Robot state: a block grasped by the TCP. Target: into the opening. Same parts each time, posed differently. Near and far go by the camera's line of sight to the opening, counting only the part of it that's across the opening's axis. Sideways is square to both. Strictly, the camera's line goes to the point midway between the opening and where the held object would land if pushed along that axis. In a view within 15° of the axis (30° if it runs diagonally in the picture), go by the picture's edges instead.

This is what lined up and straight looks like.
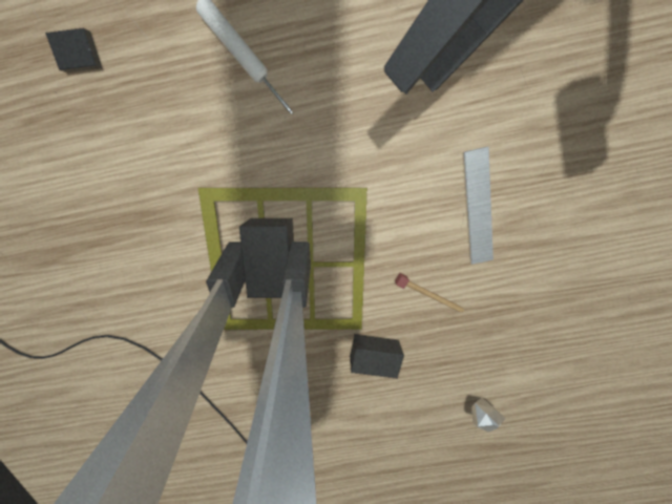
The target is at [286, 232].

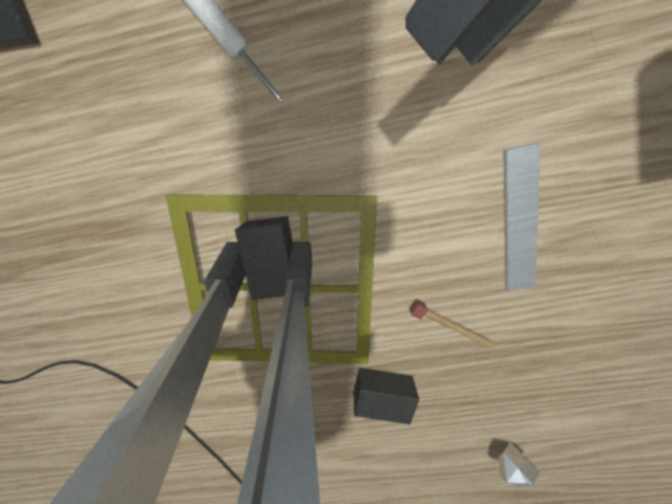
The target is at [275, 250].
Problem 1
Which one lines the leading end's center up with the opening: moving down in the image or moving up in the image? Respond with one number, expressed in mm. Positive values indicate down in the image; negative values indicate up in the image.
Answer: 0
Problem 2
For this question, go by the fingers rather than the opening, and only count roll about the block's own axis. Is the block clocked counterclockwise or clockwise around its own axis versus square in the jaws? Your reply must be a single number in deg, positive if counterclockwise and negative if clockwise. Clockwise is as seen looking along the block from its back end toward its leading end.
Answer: 7
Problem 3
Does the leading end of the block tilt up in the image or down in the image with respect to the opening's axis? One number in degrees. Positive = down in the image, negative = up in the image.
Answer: 2
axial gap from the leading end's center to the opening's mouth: 1 mm

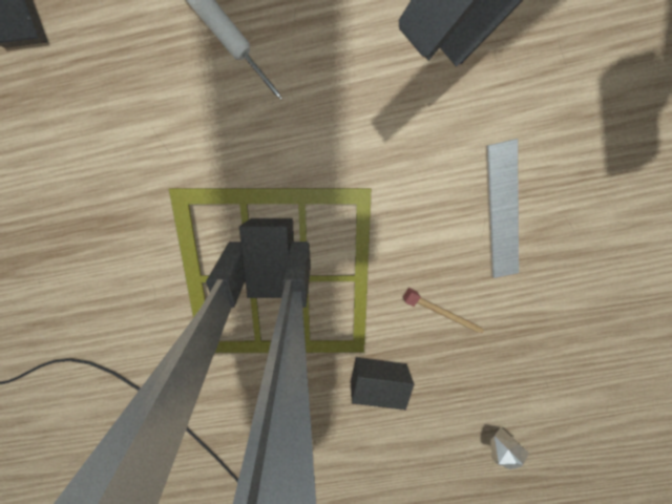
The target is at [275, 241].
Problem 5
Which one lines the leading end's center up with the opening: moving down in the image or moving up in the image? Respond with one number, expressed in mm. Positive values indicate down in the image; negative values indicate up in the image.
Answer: -3
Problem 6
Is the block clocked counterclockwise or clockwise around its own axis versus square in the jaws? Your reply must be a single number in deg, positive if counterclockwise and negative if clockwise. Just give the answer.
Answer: 0
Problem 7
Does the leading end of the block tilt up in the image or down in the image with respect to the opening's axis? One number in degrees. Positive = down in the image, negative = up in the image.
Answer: 0
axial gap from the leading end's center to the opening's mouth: 11 mm

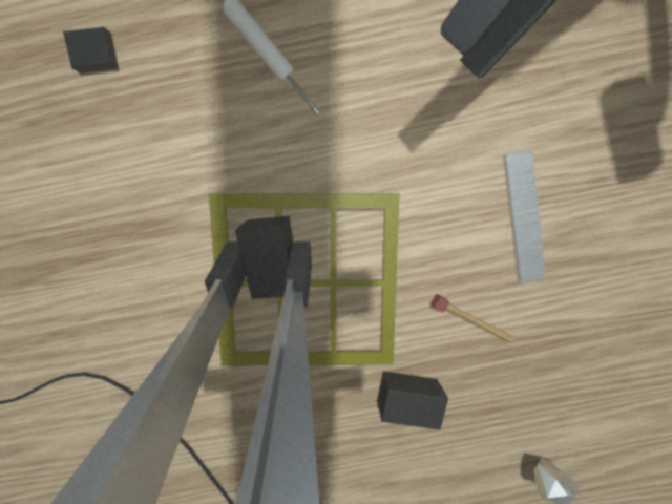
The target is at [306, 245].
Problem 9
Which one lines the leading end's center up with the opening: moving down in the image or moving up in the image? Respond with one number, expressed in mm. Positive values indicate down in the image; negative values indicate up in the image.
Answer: -1
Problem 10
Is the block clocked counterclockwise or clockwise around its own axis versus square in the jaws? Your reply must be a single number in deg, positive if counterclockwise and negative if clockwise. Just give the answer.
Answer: 5
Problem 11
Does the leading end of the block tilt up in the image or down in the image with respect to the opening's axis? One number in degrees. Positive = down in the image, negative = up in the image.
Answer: -13
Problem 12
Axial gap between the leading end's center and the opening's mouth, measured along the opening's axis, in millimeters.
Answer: Unclear from nearly end-on: probably 3 to 23 mm. A side view would help.

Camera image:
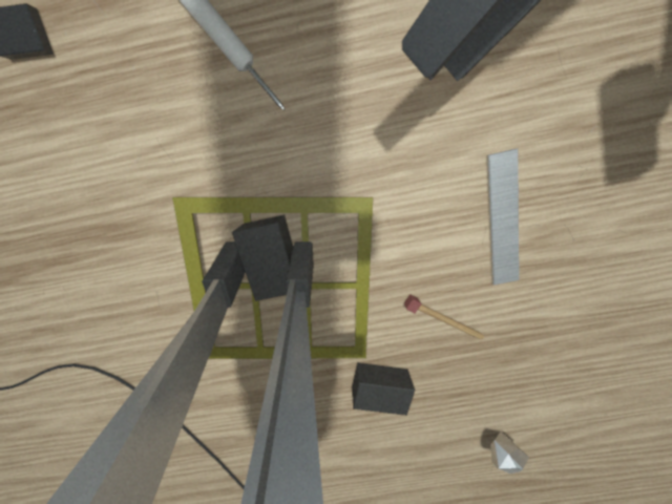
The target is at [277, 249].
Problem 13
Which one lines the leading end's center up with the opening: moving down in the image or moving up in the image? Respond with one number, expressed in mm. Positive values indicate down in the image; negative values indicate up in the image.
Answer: 3
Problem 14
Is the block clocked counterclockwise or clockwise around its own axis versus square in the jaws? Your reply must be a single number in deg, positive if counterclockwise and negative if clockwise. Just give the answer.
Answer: 12
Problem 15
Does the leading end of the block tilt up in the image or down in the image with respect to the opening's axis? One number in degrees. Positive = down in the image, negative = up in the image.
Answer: 0
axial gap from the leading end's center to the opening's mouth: 11 mm

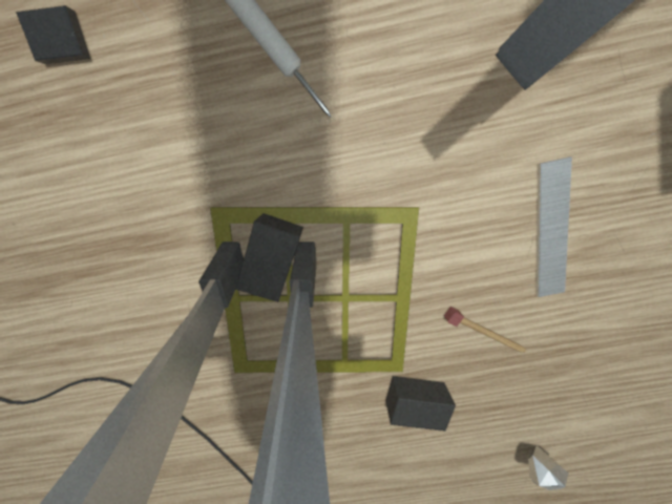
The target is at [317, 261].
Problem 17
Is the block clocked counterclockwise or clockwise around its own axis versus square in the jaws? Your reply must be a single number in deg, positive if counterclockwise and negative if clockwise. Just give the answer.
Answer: -20
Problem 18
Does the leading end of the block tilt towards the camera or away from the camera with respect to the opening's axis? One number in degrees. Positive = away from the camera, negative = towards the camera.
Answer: 0
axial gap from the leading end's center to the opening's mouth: 1 mm

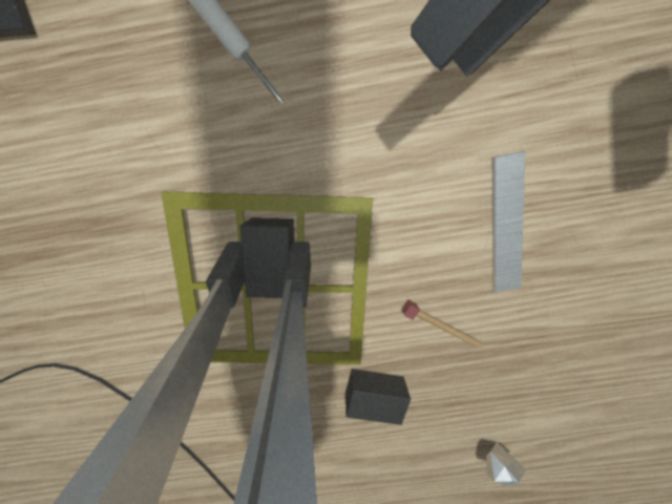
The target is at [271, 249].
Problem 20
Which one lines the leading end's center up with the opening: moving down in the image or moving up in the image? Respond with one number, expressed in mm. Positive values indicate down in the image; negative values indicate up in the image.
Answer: 0
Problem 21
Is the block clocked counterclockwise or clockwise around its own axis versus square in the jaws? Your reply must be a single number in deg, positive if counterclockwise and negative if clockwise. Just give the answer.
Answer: -2
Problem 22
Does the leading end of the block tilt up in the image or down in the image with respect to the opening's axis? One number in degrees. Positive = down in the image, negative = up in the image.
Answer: 0
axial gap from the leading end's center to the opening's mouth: 2 mm

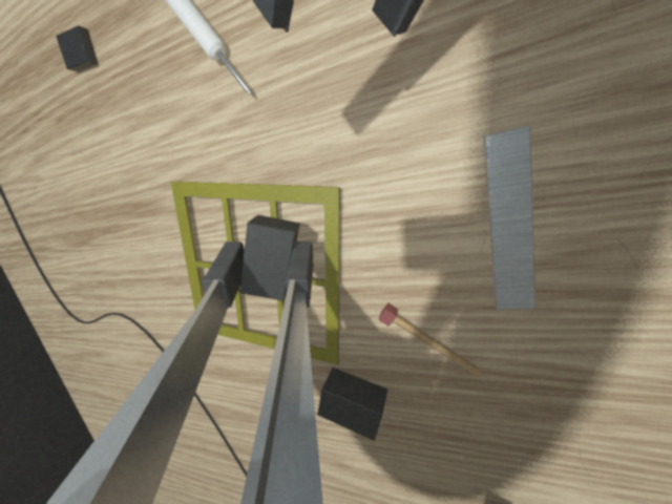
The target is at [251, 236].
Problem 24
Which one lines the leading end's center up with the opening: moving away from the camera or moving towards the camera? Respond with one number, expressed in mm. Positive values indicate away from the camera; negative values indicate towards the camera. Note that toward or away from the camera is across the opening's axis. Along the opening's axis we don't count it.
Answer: 18
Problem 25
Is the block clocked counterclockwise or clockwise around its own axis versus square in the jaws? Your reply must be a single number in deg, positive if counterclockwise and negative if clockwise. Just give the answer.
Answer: -12
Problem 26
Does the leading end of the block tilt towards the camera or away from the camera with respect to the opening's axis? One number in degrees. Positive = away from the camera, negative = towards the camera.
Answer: 18
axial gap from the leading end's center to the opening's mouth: 8 mm
